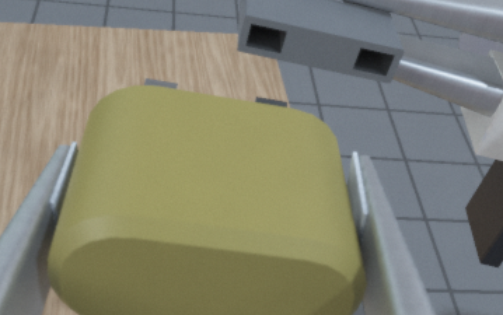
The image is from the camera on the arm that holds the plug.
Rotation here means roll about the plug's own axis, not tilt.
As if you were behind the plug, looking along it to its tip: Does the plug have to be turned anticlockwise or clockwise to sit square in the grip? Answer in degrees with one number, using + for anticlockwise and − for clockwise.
+10
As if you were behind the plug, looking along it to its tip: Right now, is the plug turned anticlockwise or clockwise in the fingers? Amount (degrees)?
clockwise, 10 deg
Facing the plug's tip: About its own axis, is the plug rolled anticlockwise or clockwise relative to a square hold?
anticlockwise
